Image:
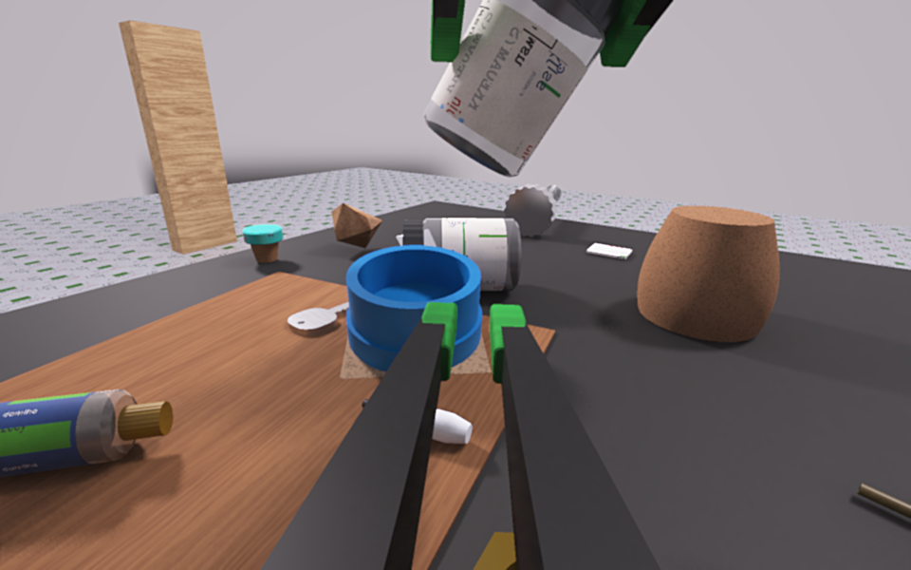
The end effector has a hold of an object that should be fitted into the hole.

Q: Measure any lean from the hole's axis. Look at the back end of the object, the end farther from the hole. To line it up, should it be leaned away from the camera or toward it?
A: Toward it

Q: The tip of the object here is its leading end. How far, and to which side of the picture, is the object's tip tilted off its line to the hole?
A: 29° to the left

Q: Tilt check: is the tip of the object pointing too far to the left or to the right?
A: left

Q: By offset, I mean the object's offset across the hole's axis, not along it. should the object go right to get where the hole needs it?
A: no

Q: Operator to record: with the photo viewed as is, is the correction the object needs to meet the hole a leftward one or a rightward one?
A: Leftward

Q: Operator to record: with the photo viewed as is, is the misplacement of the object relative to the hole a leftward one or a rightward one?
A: Rightward

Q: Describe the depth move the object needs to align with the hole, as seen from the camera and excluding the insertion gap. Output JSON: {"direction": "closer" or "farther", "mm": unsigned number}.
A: {"direction": "closer", "mm": 4}

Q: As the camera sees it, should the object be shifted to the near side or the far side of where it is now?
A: the near side
